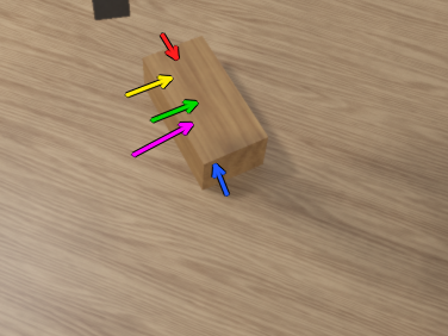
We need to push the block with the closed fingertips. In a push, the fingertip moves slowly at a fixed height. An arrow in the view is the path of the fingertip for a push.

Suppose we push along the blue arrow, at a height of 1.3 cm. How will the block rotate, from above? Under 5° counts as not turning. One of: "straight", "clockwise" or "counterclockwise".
straight
